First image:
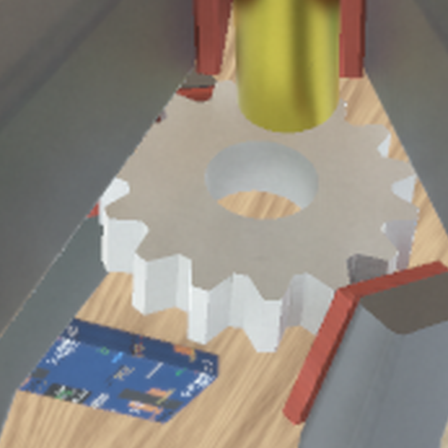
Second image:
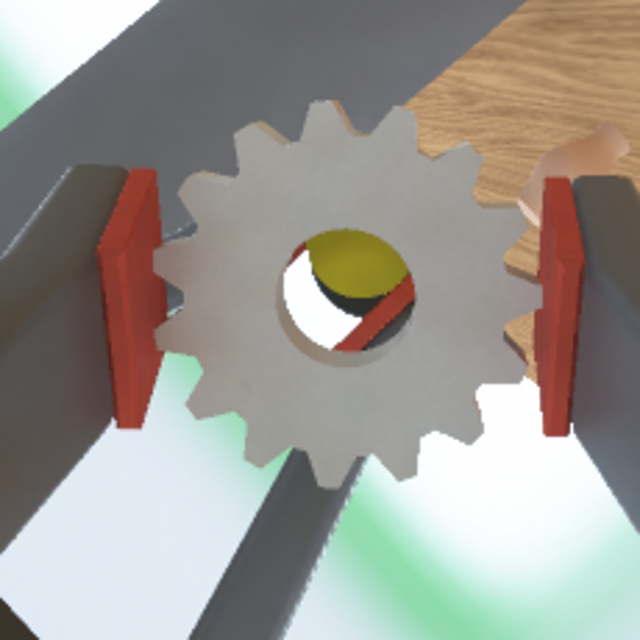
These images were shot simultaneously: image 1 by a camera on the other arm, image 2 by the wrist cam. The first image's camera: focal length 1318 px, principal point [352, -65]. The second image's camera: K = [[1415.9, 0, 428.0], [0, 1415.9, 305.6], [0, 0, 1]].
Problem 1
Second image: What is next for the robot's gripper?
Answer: Swing the held object's back end 8.1° toward the top of the picture, pivoting on its leading end. Shift the held object 0.6 mm to the right and 4.4 mm toward the top of the picture. Then guide it straight on.
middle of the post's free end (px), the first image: [288, 95]
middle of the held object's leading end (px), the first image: [262, 178]
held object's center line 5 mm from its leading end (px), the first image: [258, 212]
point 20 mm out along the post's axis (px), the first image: [289, 218]
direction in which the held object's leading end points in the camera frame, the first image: [0.11, -0.85, -0.52]
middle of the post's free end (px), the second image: [361, 243]
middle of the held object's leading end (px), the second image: [350, 286]
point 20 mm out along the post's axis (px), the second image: [352, 236]
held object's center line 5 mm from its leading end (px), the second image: [347, 294]
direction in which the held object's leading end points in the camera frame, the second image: [0.01, -0.16, 0.99]
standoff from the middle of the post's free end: 9.4 mm
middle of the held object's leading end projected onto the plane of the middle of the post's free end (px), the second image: [355, 286]
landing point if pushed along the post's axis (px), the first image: [260, 118]
